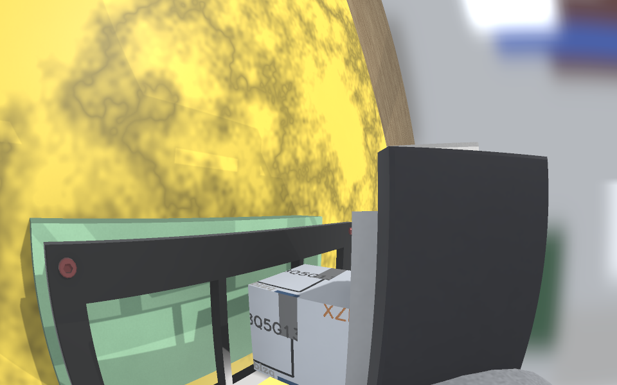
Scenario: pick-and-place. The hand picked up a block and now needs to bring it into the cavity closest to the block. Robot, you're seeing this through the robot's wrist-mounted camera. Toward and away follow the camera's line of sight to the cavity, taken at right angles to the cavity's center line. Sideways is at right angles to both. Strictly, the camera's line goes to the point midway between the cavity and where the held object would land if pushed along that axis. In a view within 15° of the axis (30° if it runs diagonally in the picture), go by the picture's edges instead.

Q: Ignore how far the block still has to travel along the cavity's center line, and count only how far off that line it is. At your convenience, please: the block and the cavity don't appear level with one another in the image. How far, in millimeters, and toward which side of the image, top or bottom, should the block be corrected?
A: Toward the bottom, 3.6 mm
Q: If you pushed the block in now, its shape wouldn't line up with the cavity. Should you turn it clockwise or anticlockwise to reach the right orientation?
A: Turn it clockwise.
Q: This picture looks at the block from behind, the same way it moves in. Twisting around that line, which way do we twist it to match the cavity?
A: Clockwise.
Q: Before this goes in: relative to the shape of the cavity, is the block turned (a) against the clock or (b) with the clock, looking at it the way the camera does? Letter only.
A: a
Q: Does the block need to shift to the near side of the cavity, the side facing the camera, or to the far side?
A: near
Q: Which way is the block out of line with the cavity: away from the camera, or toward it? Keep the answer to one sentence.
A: It is out of line away from the camera.
